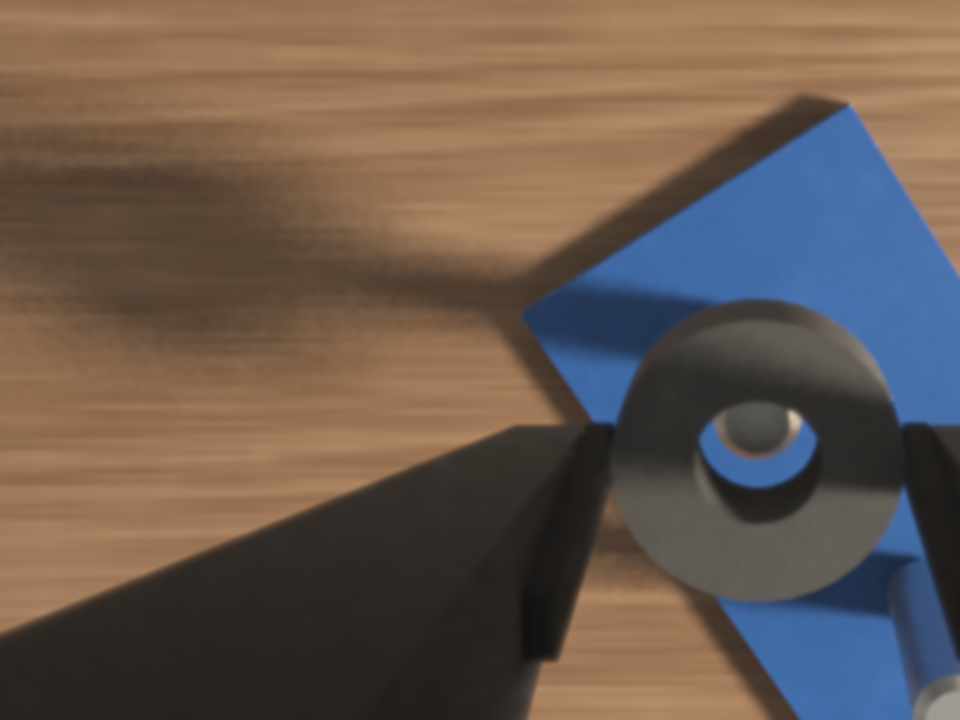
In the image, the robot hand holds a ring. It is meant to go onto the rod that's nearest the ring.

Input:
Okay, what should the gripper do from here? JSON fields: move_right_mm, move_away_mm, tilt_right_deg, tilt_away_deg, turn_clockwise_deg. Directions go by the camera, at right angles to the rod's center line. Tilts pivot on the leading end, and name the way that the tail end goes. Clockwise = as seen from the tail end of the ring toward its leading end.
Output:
{"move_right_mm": -0.1, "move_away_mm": -0.1, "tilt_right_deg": 0, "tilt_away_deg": 0, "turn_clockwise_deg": 0}
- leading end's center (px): [758, 430]
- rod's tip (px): [757, 422]
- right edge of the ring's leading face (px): [894, 430]
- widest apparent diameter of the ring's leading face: 273 px
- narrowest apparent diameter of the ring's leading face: 259 px
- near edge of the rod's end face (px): [757, 391]
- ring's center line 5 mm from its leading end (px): [757, 452]
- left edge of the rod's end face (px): [724, 422]
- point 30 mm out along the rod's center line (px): [756, 588]
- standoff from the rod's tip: 1.7 mm
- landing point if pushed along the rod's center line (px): [758, 423]
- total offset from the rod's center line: 0.2 mm
